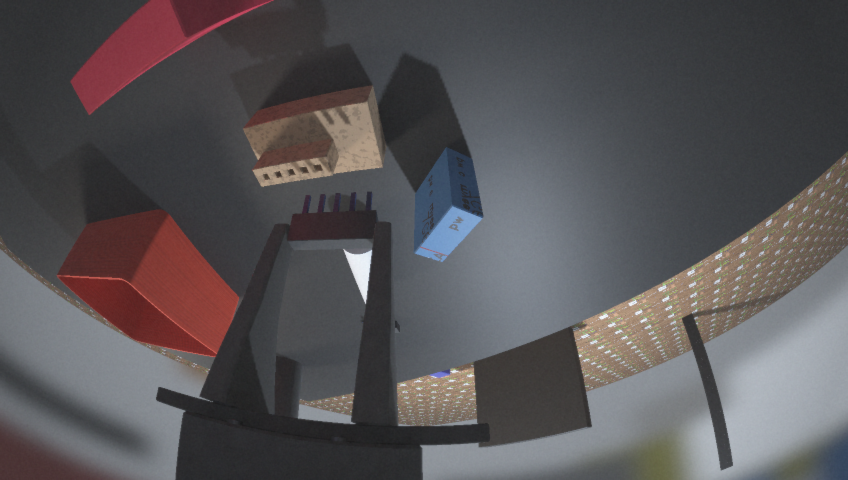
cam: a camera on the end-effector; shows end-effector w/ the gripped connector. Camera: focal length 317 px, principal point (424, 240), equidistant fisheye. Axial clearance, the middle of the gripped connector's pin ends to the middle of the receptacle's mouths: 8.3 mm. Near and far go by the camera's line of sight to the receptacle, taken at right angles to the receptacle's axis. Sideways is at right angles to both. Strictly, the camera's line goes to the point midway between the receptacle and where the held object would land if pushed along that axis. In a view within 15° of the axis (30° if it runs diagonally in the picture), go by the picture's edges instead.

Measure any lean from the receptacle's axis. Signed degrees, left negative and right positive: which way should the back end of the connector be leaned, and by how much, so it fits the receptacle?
-6.8°

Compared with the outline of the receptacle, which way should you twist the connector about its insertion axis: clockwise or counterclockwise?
Twist it counterclockwise.

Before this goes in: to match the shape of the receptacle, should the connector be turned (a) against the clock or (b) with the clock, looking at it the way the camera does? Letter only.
a

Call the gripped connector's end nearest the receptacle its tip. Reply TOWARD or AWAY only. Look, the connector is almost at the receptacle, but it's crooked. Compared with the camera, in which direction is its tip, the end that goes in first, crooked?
TOWARD

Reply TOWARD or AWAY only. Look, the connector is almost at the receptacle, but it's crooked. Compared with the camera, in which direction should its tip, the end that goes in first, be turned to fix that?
AWAY

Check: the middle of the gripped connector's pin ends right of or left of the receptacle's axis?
Right
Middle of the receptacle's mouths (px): (290, 172)
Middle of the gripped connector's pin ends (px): (338, 194)
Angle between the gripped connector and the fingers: 7.1°
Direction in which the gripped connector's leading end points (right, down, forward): [-0.04, -0.86, 0.51]
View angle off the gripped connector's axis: 52.0°
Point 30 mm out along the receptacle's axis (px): (272, 212)
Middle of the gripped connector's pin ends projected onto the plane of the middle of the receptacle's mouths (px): (341, 184)
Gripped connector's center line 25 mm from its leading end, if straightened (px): (328, 231)
